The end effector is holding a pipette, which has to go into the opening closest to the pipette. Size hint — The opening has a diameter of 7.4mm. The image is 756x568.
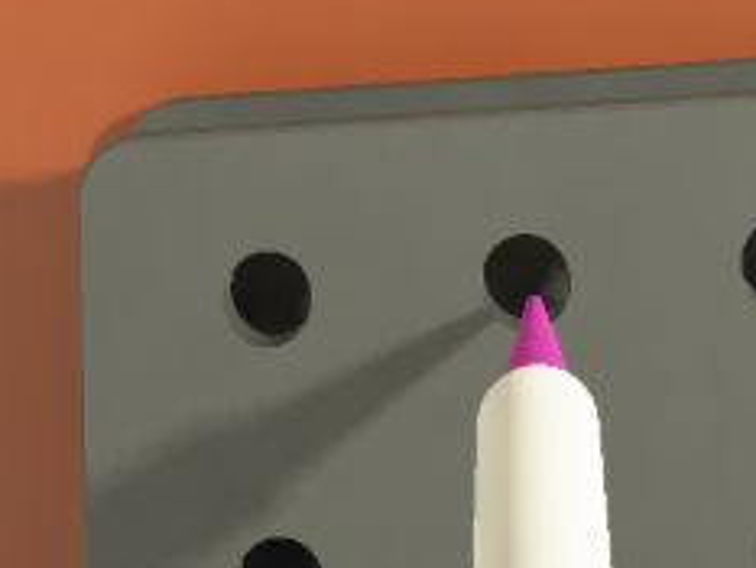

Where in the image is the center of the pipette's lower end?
(534, 303)
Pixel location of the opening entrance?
(525, 282)
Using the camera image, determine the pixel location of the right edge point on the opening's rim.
(570, 289)
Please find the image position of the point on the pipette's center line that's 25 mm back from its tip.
(539, 497)
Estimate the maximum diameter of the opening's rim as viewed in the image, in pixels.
98 px
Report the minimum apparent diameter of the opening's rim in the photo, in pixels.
90 px
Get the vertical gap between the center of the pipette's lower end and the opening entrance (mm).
2.8 mm
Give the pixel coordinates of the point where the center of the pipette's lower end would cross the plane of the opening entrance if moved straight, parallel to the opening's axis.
(535, 293)
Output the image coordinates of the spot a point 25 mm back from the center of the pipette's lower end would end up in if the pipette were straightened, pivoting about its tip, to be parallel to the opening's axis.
(522, 416)
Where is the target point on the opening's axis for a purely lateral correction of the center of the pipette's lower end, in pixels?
(524, 292)
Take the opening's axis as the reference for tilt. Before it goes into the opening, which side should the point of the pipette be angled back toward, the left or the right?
It should be angled back toward the right.
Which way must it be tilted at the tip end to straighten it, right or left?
right
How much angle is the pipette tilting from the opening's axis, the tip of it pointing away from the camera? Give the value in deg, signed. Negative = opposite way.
-11
